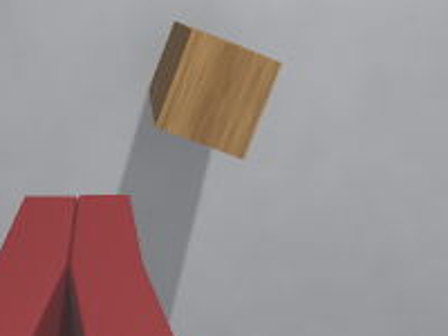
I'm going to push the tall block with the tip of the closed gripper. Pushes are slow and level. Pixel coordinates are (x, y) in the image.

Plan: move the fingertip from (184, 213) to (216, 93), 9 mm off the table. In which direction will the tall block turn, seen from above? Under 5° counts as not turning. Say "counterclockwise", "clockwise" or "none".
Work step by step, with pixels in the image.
In the image, it goes mostly up.
The center of mass is at (203, 78). Projected to the push's height, it's at (194, 69).
The push's line passes right of the center of mass.
Pushing up, right of the center of mass, turns it counterclockwise.
Answer: counterclockwise
